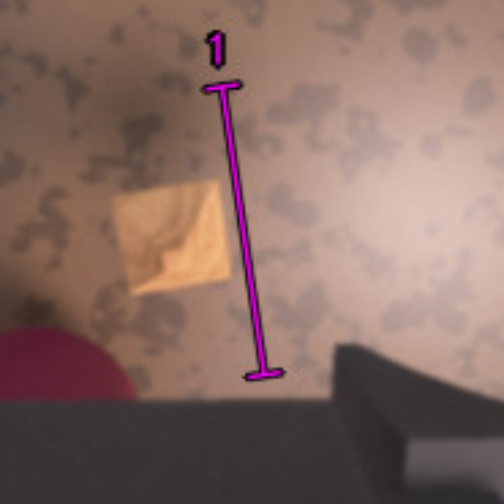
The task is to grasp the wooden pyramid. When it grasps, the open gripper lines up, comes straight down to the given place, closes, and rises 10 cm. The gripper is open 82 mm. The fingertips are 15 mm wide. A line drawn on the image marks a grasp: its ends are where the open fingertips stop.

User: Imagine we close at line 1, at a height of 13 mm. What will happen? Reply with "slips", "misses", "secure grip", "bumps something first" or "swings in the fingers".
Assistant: misses
